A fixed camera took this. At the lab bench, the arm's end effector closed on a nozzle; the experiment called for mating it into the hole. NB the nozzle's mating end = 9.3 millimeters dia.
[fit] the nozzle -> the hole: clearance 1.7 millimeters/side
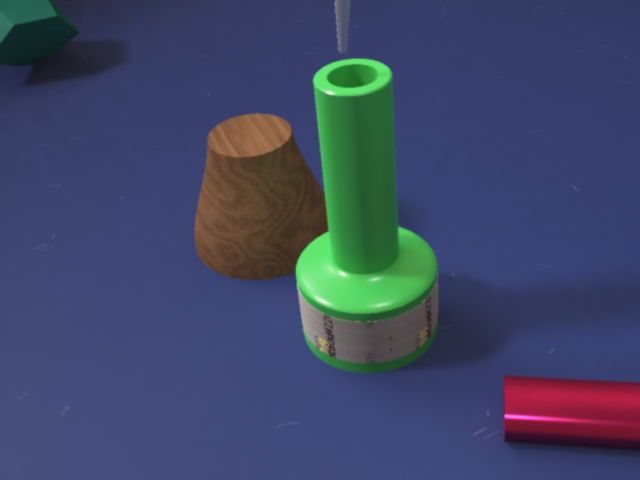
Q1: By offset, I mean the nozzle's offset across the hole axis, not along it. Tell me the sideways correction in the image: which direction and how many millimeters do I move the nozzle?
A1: Right, 1.9 mm

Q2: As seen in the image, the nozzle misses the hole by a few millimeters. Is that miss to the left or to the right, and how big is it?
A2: To the left, 1.9 mm

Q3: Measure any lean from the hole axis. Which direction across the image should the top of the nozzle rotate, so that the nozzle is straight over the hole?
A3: Left

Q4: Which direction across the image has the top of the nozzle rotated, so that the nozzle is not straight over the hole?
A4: Right

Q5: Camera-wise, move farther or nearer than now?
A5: Farther

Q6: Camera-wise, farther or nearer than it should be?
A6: Nearer
